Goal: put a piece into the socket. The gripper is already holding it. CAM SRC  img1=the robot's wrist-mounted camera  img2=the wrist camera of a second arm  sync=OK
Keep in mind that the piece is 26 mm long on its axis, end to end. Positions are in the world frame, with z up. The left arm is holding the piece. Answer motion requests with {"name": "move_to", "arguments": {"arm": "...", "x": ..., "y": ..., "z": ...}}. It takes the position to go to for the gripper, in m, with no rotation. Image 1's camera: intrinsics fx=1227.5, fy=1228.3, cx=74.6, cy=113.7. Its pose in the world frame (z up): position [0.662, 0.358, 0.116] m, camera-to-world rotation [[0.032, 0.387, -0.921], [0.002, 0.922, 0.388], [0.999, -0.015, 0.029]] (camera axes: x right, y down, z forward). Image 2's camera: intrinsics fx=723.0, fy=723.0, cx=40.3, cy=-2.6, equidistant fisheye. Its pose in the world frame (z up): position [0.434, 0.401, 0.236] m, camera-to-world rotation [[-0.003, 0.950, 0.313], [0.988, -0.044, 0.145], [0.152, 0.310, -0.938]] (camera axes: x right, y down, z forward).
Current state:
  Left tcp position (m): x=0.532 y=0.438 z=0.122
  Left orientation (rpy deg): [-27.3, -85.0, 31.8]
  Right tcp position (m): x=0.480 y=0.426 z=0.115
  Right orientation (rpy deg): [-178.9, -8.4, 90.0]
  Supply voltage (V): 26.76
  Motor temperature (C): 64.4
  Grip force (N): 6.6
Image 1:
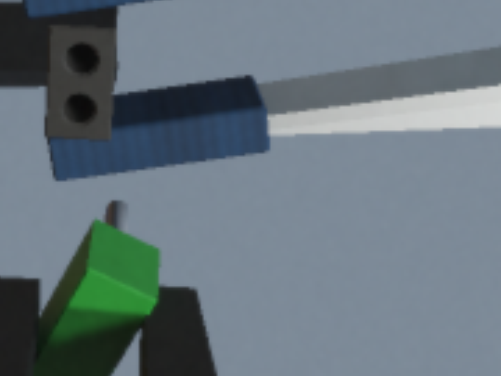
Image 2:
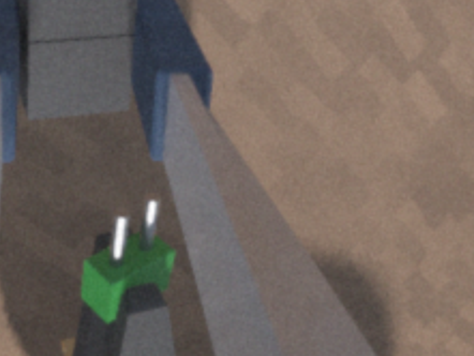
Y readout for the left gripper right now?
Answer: 0.438
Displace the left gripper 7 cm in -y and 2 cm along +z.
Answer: {"name": "move_to", "arguments": {"arm": "left", "x": 0.532, "y": 0.368, "z": 0.142}}
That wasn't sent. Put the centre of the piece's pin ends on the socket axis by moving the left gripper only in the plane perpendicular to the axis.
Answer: {"name": "move_to", "arguments": {"arm": "left", "x": 0.532, "y": 0.425, "z": 0.118}}
